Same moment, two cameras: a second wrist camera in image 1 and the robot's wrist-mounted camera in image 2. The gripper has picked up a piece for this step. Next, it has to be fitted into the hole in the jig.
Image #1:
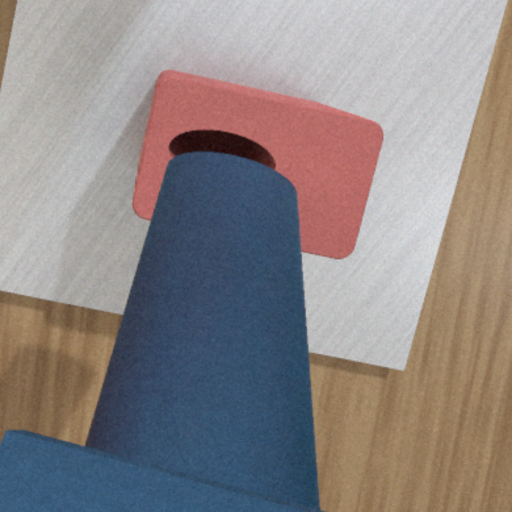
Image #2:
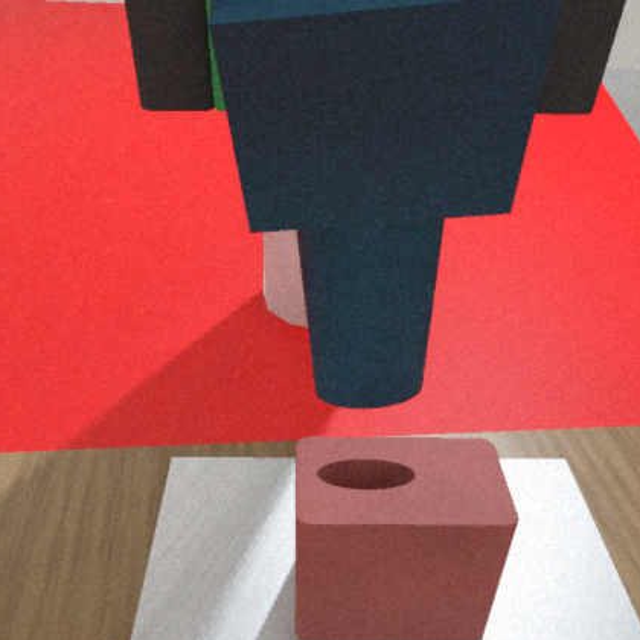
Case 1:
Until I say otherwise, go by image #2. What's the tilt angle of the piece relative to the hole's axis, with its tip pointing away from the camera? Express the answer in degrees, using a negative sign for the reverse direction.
23

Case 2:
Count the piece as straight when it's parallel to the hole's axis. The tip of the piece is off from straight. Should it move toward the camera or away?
toward

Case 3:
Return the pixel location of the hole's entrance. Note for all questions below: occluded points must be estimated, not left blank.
(366, 474)

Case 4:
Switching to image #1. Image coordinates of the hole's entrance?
(222, 156)

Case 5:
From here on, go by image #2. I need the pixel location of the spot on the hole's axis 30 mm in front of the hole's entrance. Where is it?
(374, 380)

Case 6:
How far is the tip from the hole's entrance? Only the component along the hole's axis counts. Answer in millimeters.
26.7 mm

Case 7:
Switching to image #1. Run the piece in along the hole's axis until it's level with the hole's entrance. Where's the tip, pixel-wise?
(217, 154)

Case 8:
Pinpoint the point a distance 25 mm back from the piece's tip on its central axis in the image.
(222, 264)

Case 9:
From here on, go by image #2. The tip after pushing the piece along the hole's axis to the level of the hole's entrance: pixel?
(361, 472)

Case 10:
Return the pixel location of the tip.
(368, 390)

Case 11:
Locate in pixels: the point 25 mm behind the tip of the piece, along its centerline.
(369, 325)

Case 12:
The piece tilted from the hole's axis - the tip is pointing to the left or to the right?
Right

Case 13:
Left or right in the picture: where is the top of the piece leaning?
Left

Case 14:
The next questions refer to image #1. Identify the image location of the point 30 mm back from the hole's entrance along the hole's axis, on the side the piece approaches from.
(239, 185)

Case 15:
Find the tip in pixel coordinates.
(231, 178)

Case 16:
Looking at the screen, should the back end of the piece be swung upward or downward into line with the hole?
upward

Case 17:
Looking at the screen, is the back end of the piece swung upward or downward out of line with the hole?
downward
